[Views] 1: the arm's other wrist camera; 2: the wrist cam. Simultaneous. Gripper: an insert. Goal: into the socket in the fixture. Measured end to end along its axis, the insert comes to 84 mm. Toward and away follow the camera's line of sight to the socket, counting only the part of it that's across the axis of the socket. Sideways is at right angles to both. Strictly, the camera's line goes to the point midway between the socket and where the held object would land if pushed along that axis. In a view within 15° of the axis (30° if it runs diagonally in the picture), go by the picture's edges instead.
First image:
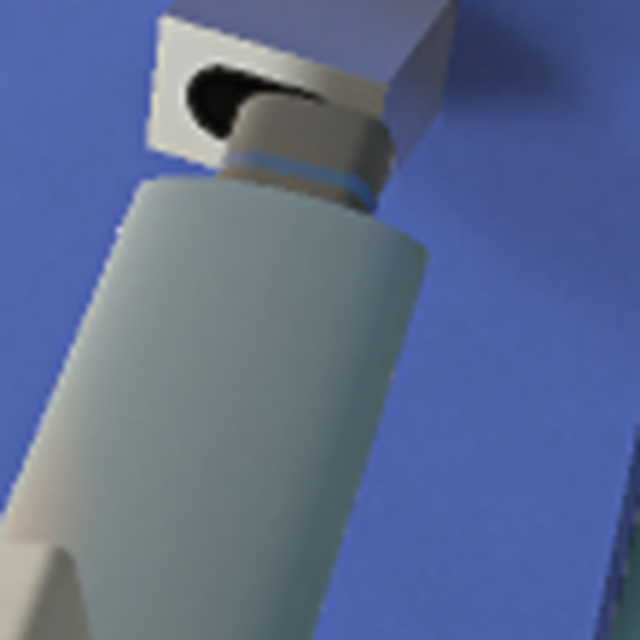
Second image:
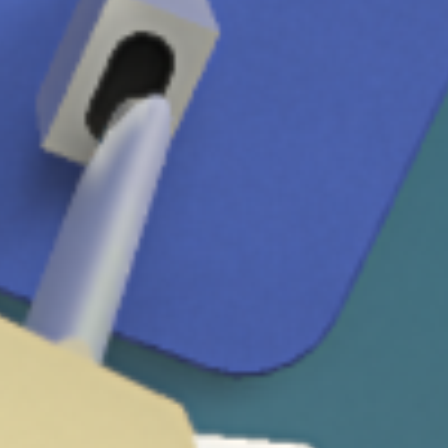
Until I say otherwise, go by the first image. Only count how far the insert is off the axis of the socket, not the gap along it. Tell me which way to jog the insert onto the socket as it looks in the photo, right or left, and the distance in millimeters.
Left, 2.8 millimeters

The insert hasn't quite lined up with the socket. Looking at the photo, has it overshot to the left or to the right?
It has overshot to the right.

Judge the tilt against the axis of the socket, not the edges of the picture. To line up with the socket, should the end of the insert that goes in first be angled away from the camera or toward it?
away

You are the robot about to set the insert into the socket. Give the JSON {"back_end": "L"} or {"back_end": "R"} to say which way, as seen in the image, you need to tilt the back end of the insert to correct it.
{"back_end": "L"}

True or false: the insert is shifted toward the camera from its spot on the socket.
True

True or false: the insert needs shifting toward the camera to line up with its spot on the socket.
False
